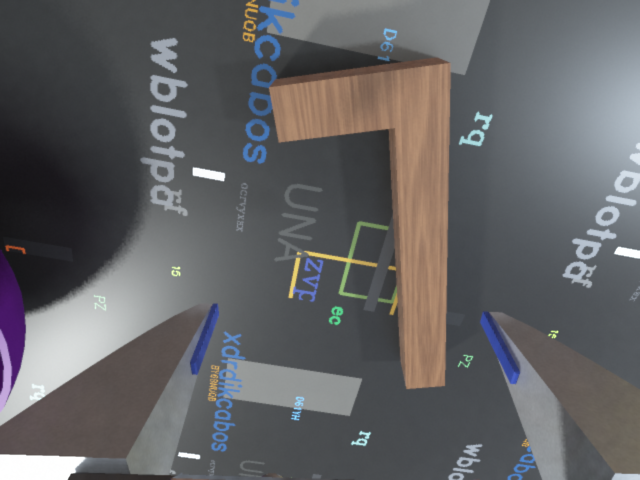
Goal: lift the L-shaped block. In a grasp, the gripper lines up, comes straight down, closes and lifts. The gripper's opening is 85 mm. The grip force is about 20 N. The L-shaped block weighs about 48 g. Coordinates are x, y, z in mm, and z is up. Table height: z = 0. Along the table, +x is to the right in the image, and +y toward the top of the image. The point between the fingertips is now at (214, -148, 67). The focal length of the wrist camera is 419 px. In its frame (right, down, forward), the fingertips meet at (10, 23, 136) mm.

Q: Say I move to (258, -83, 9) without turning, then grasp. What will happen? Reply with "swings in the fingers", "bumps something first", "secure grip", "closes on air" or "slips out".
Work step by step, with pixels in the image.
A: Open fingertips: (354, 72) and (582, 78)
Their height above the table: 9 mm
Way in: a finger hits the L-shaped block at (355, 75).
Answer: bumps something first

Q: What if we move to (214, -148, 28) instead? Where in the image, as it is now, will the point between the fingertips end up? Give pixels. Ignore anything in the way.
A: (345, 251)

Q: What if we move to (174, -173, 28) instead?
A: (251, 300)
